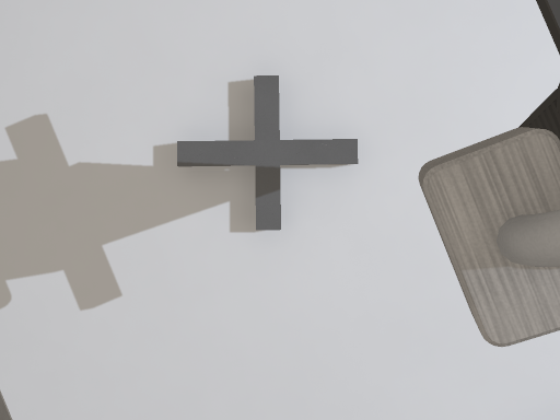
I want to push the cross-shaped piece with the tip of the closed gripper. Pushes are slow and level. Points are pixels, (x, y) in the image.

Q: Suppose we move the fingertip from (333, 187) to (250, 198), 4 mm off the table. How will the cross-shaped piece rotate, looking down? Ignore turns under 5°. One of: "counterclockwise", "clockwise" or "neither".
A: clockwise
